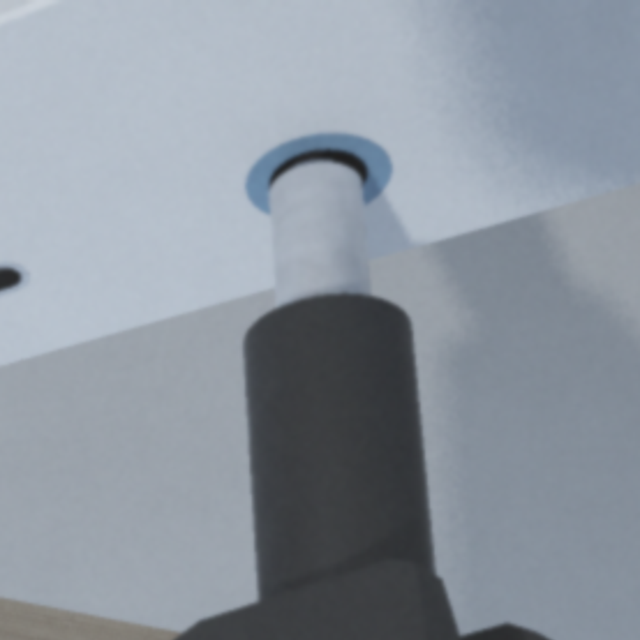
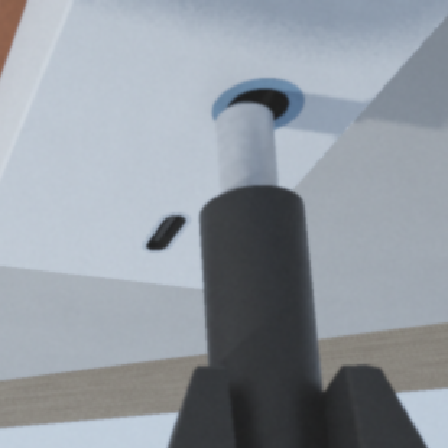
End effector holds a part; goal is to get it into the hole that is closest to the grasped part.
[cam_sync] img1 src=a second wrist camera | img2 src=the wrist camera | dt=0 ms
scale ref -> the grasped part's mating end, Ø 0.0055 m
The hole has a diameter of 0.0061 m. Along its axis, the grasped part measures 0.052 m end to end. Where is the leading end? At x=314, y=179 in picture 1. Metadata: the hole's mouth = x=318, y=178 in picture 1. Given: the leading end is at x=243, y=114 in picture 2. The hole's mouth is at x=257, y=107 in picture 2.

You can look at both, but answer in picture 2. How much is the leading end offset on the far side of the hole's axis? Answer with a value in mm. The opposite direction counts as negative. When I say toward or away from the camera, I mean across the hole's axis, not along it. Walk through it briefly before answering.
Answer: Picture 2: leading end at x=243, y=114, hole at x=257, y=107
Picture 1: leading end at x=314, y=179, hole at x=318, y=178
Let g be the gap along the axis, d the offset away from picture 2's camera, and s the offset to the right in picture 2
s ≈ -1.4 mm
In picture 2 it looks 0.4 mm out along the axis: 0.82 g + 0.58 d = 0.4
In picture 1 it looks -0.2 mm across the axis (right is positive): -0.72 d + 0.69 s = -0.2
Solving: g = 1.2 mm, d = -1.1 mm
Answer: -1.1
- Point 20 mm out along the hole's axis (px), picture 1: x=341, y=470
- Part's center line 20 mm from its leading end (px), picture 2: x=258, y=299
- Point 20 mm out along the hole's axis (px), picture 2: x=273, y=290
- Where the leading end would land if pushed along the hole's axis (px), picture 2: x=242, y=103
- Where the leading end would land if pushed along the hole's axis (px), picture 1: x=312, y=161
